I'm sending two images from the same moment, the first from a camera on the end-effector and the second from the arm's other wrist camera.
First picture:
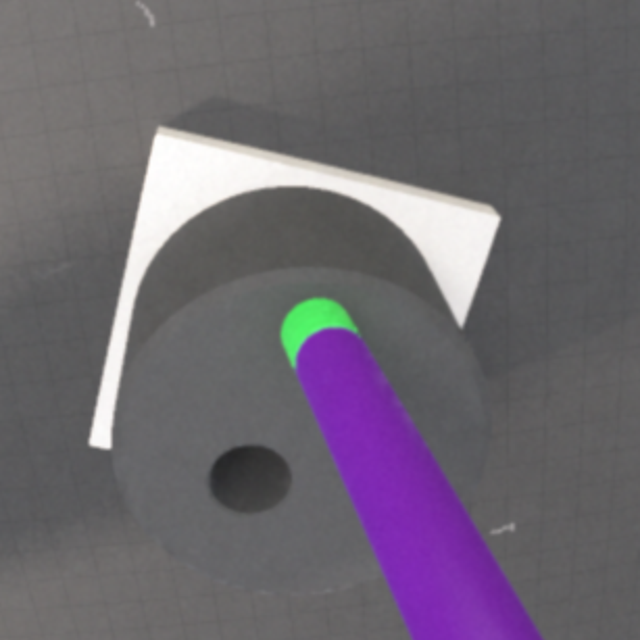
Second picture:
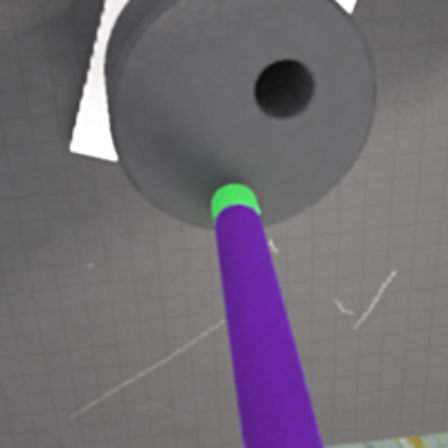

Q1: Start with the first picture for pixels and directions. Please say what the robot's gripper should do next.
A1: Swing the held pen's tail end 7° to the left, pivoting on its leading end. Shift the held pen 13 mm to the left and 27 mm further from the camera. Then slide it straight in.
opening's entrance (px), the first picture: (250, 481)
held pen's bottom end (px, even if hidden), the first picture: (315, 329)
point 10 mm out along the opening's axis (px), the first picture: (252, 516)
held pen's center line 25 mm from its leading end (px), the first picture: (353, 403)
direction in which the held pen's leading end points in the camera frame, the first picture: [-0.16, -0.35, 0.92]
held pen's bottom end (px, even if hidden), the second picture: (233, 202)
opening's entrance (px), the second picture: (284, 89)
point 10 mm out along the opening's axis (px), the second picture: (297, 101)
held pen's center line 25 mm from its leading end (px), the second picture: (244, 255)
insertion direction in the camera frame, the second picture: [-0.05, -0.38, 0.92]
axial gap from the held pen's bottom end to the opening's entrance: 1 mm
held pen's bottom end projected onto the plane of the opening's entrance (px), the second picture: (232, 201)
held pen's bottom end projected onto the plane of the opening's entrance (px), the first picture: (314, 327)
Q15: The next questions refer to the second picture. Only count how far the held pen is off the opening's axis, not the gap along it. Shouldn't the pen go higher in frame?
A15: Yes
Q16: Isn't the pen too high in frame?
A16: No
